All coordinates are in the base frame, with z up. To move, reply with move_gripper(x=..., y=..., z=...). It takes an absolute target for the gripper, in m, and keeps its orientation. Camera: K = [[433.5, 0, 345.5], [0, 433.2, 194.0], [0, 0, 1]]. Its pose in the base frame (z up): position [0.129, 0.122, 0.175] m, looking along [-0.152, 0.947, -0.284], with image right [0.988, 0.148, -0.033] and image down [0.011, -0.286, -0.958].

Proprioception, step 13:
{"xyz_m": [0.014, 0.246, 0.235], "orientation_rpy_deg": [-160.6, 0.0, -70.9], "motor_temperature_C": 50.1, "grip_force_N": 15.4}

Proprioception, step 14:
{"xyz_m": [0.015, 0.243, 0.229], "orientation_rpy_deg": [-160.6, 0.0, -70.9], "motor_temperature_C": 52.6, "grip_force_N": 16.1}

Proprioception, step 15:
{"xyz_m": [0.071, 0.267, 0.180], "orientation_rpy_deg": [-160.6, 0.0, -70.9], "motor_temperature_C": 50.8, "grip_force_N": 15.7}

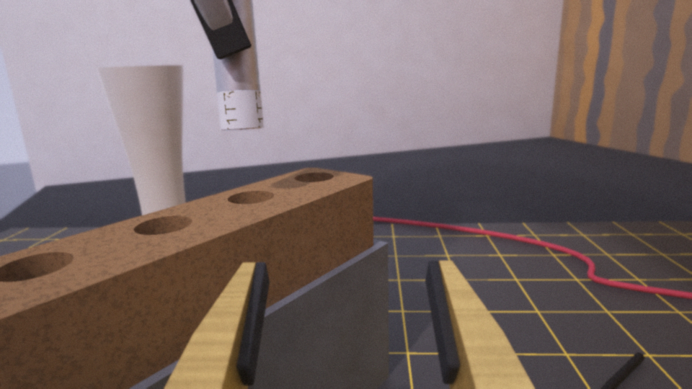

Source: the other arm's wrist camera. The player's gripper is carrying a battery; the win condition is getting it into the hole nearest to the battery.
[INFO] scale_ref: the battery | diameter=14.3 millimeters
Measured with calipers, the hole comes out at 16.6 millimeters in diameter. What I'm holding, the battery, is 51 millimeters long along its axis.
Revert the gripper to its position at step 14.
move_gripper(x=0.015, y=0.243, z=0.229)
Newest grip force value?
15.7 N
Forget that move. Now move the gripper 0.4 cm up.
move_gripper(x=0.071, y=0.267, z=0.184)
